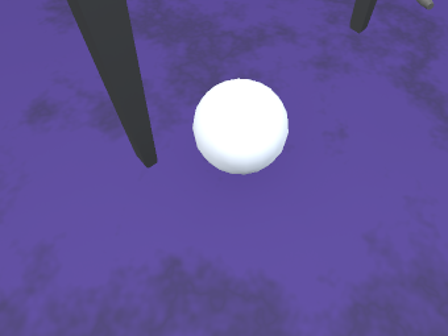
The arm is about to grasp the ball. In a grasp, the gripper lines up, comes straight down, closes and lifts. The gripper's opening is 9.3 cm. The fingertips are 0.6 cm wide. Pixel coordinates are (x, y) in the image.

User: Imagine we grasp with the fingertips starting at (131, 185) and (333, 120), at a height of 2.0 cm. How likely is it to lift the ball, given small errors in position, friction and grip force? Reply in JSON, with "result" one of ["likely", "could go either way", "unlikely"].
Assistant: {"result": "could go either way"}
